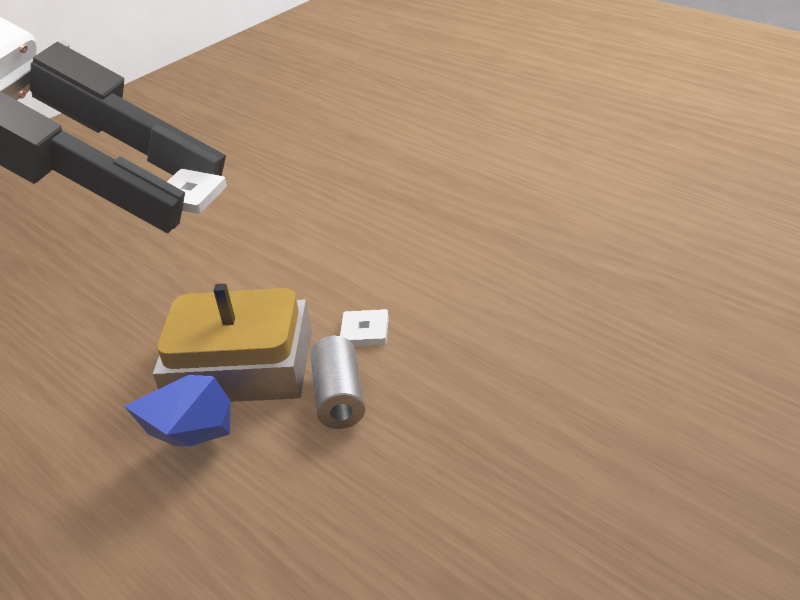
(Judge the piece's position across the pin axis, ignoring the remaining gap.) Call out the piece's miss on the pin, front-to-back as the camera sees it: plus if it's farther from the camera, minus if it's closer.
-3 mm

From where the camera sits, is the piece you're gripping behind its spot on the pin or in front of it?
In front

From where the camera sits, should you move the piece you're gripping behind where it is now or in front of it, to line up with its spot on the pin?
Behind

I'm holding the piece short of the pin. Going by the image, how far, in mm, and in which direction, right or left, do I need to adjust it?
2 mm, right

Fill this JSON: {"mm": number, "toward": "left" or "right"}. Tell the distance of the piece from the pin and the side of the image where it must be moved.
{"mm": 2, "toward": "right"}

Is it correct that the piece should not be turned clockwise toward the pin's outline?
Yes

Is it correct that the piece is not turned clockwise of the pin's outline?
No

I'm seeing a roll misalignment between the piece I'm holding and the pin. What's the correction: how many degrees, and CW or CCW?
21° CCW
